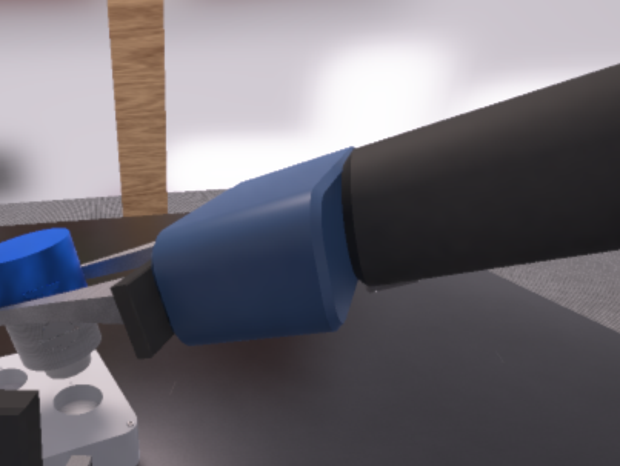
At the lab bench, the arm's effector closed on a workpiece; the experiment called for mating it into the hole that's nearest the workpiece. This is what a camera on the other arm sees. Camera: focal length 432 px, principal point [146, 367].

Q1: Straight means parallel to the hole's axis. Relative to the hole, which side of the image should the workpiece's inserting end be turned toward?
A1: Left
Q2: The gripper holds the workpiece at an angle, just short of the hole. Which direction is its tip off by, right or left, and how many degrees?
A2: Right, 10 degrees
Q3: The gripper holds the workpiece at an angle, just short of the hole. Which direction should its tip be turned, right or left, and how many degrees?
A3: Left, 10 degrees
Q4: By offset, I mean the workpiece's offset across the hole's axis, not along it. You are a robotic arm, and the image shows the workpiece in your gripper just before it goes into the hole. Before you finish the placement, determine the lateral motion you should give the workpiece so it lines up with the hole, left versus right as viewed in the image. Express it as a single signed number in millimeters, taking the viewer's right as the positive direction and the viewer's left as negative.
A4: +2.0 mm
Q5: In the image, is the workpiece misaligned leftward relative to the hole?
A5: Yes
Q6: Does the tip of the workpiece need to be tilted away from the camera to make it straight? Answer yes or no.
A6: yes
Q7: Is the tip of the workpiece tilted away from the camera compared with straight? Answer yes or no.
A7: no
